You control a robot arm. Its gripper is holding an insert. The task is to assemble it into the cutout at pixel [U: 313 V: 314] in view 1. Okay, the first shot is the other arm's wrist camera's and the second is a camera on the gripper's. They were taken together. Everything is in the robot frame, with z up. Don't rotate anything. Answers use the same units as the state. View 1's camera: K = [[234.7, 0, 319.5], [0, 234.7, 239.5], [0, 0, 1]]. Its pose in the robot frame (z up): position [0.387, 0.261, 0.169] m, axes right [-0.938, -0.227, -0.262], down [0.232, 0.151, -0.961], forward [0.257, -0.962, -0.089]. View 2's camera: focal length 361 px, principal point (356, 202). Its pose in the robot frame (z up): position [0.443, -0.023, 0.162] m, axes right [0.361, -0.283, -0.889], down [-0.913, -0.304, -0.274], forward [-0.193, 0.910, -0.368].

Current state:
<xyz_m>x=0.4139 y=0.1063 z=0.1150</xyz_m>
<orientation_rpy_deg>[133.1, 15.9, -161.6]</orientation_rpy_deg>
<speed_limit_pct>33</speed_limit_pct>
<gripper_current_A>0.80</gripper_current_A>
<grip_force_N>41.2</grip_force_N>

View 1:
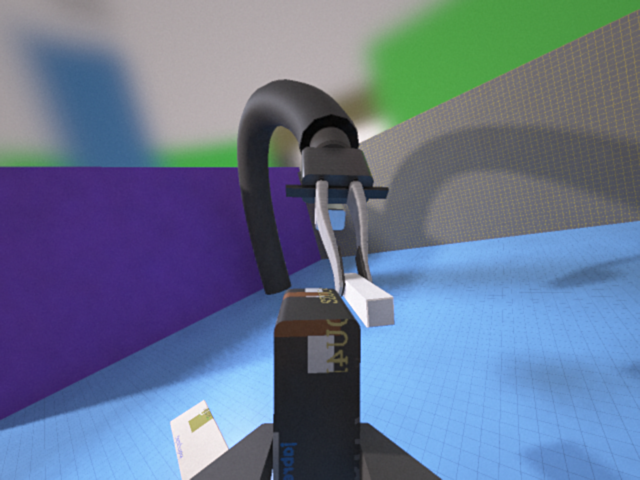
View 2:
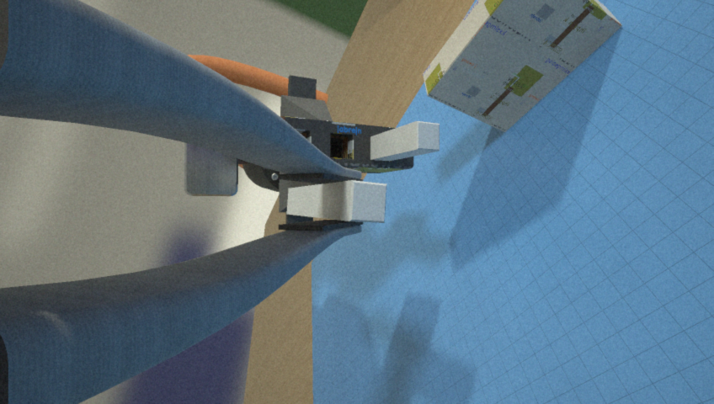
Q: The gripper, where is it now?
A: x=0.4139 y=0.1063 z=0.1150
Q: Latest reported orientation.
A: [133.1, 15.9, -161.6]
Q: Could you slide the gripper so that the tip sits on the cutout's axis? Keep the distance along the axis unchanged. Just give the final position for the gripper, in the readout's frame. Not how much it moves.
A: x=0.4420 y=0.1156 z=0.1238
